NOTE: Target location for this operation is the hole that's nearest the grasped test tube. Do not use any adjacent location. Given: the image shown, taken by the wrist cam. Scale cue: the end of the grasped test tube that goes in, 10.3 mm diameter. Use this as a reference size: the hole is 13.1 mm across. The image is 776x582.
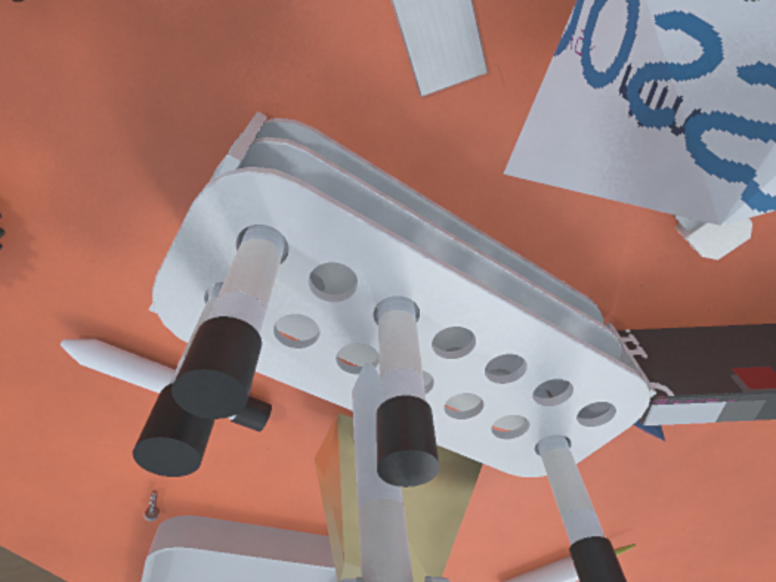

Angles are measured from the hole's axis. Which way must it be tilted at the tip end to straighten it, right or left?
right

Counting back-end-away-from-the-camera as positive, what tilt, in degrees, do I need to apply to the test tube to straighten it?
-4 degrees

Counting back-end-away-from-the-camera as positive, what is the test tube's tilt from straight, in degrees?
4 degrees

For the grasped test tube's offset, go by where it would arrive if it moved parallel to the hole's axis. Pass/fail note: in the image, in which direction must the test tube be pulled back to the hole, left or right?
Left
